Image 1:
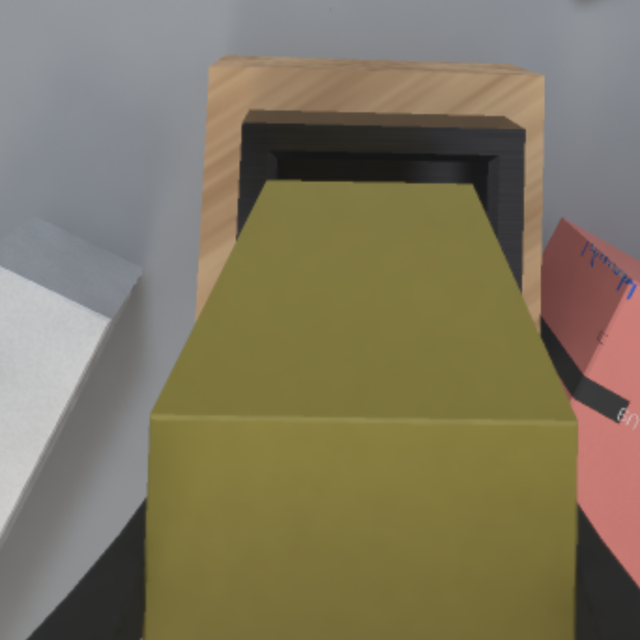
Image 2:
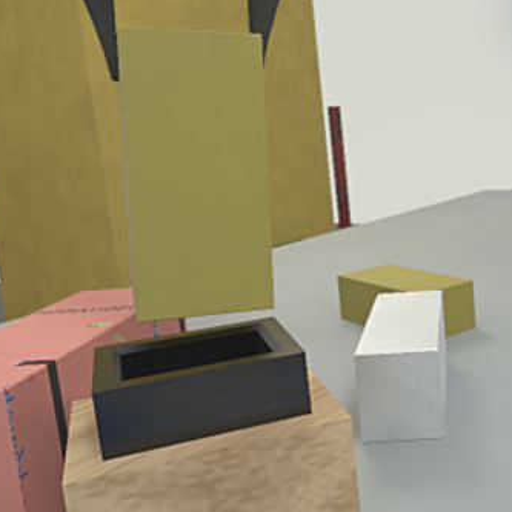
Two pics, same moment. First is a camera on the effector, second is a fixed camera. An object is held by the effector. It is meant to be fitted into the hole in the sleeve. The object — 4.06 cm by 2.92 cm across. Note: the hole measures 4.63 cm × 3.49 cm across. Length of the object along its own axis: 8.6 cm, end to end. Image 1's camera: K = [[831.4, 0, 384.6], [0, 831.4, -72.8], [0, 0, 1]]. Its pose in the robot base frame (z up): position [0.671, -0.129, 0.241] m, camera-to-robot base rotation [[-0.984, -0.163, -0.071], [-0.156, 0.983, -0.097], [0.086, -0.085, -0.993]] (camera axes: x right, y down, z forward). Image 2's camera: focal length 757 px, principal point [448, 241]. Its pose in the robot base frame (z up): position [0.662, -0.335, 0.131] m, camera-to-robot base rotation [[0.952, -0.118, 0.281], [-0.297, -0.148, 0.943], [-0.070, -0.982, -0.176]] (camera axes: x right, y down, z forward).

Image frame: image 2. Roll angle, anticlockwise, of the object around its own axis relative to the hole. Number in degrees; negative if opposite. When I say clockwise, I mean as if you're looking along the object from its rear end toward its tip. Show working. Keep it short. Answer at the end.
Across its tip, its midline runs from [135, 314] to [265, 301]
Matched to the hole, that would run from [135, 313] to [265, 301]
So it's rolled about 1° anticlockwise
Answer: 1
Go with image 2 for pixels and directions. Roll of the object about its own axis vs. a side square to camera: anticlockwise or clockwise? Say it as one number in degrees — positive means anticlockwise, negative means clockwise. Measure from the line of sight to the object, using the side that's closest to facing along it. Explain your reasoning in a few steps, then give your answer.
Across its tip, its midline runs from [135, 314] to [265, 301]
Square to the camera, that would run from [135, 312] to [266, 302]
So it's rolled about 7° anticlockwise
Answer: 7
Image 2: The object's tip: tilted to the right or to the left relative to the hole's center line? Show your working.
Tip at [202, 307]
50 mm back along its center line: [193, 153]
If it were straight, that would be at [182, 154]
The difference has a component of 11.3 px to the right
At about 3.32 px/mm, that's 11.3 / 3.32 = 3.4 mm
Its rear end leans asin(3.4 / 50) = 4° that way, so its tip points to the left
Answer: Left
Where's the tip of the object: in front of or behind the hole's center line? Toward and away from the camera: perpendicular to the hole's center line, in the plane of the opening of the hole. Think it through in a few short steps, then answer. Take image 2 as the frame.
Image 2: tip at [202, 307], hole at [195, 349]
Image 1: tip at [368, 256], hole at [381, 245]
Let g be the gap along the axis, d the offset away from image 2's camera, and s the offset to the right in image 2
s ≈ 4.0 mm
In image 2 it looks 13.1 mm out along the axis: 0.96 g + 0.28 d = 13.1
In image 1 it looks 1.3 mm out along the axis: 0.29 g + 0.89 d - 0.36 s = 1.3
Solving: g = 14.1 mm, d = -1.5 mm
Answer: In front
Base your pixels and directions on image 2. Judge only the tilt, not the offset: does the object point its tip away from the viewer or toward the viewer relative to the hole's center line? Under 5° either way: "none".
none
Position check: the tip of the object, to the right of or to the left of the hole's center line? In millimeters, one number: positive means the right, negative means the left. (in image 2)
4.0
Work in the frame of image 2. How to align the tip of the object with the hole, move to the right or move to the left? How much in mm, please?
Left, 4.0 mm
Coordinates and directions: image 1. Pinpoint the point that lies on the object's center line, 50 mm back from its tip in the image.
[365, 385]
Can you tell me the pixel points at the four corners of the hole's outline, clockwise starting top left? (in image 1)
[276, 160], [490, 164], [486, 330], [268, 329]
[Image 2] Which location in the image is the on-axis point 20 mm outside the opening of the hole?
[187, 290]
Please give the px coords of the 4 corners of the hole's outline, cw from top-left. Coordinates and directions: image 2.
[118, 349], [256, 324], [276, 349], [120, 379]
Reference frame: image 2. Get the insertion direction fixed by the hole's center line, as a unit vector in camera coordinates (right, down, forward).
[0.07, 0.98, 0.18]
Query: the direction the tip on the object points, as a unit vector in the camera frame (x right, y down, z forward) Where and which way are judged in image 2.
[0.02, 0.99, 0.11]
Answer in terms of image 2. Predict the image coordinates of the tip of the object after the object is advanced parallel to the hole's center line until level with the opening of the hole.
[208, 348]
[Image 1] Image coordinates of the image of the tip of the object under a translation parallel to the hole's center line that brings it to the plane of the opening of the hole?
[363, 236]
